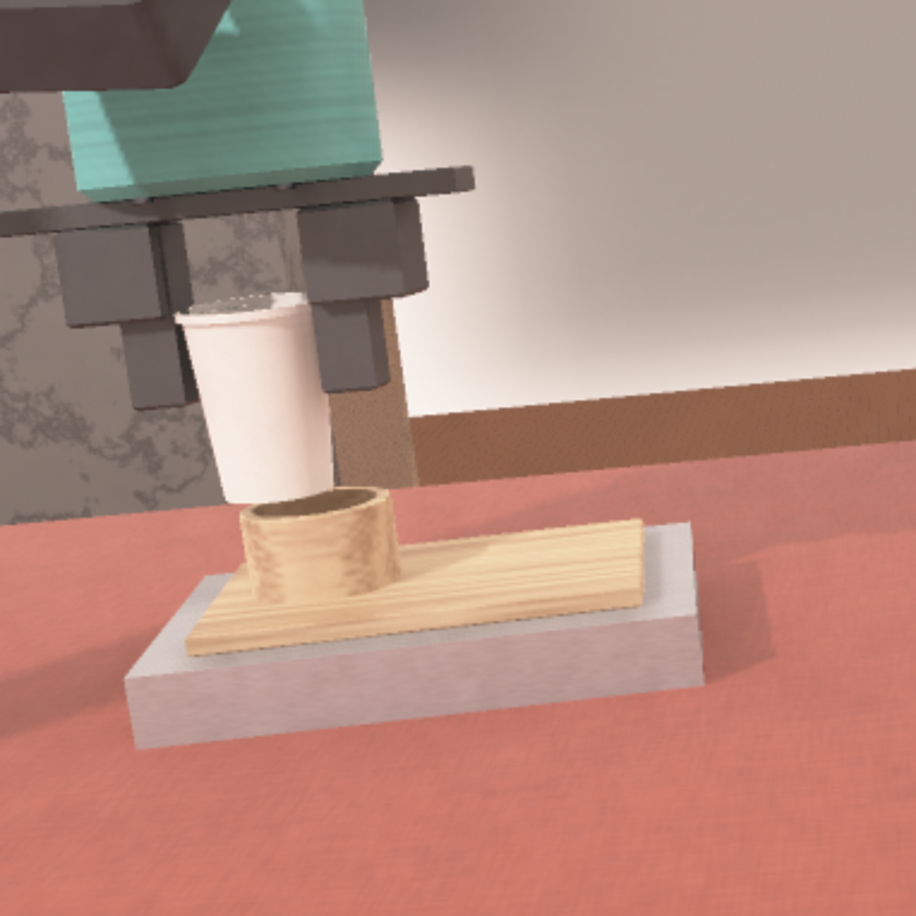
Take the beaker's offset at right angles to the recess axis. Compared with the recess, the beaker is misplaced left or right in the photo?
Left
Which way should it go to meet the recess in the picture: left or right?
Right
